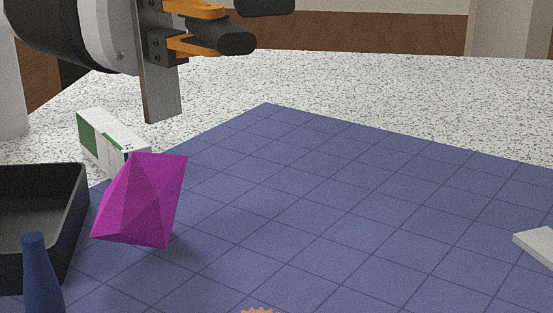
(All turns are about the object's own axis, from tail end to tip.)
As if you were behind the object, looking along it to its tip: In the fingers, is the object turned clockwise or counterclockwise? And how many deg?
5 deg counterclockwise

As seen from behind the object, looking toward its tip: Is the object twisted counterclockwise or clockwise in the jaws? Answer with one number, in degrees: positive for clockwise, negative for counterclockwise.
-5

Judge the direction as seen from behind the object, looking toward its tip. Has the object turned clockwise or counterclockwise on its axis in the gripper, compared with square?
Counterclockwise

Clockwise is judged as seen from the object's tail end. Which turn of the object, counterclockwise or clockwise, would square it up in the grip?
Clockwise
